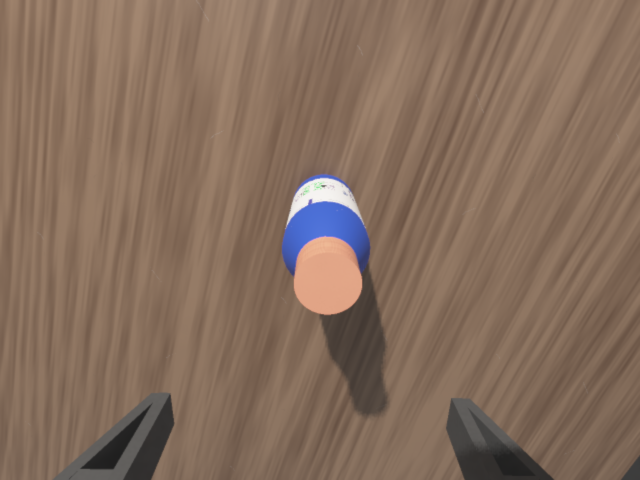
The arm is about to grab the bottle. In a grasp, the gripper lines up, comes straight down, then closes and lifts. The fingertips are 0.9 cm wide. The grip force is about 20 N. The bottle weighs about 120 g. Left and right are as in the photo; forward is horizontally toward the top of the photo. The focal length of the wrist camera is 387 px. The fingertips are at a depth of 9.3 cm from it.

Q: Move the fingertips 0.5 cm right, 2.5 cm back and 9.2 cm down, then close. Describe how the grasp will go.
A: The fingers miss it, and close on air.

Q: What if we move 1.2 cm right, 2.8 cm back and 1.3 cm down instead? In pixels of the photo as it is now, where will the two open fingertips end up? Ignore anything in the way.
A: [242, 453] and [466, 456]

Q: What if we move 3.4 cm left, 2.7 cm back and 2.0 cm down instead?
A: [96, 429] and [309, 433]
